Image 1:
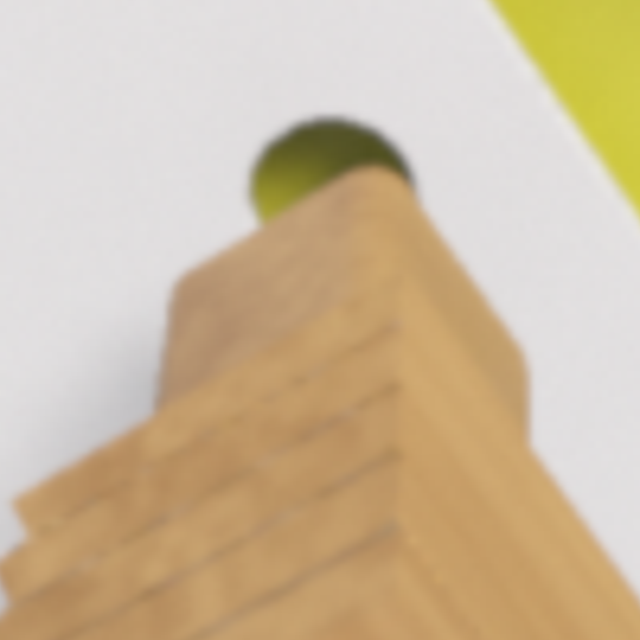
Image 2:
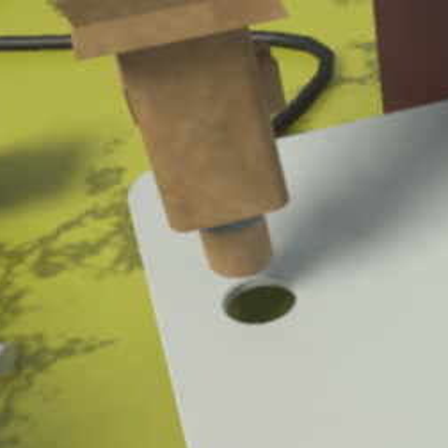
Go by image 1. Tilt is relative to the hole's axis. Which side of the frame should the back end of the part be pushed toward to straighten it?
Left
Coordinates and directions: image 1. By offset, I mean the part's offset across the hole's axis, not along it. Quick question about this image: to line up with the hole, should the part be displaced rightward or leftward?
It should be displaced leftward.
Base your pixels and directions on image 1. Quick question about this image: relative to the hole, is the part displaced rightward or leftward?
It's displaced rightward.
